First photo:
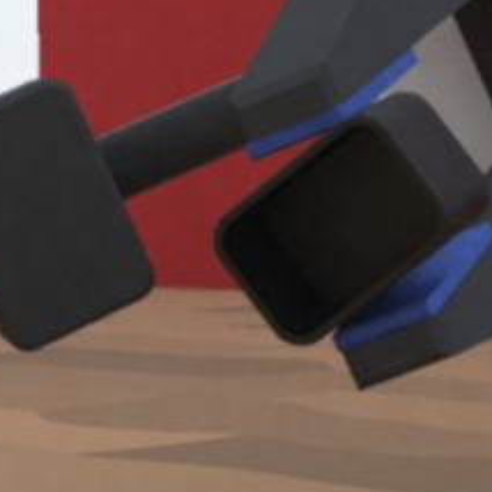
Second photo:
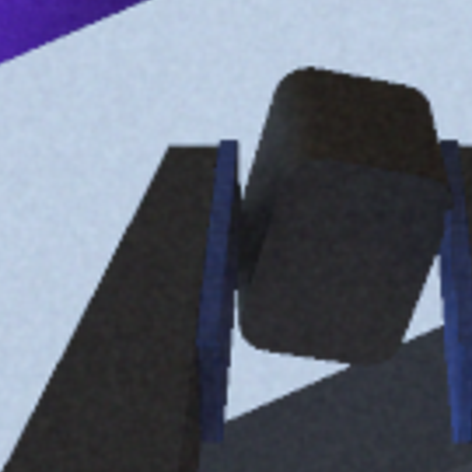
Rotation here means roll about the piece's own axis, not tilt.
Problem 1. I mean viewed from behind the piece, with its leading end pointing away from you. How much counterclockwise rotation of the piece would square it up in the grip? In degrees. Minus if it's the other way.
16

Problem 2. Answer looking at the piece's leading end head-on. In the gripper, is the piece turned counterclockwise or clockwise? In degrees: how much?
Counterclockwise, 16°

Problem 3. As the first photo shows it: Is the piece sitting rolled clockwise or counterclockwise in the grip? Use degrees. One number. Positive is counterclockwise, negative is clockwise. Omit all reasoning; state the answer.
16
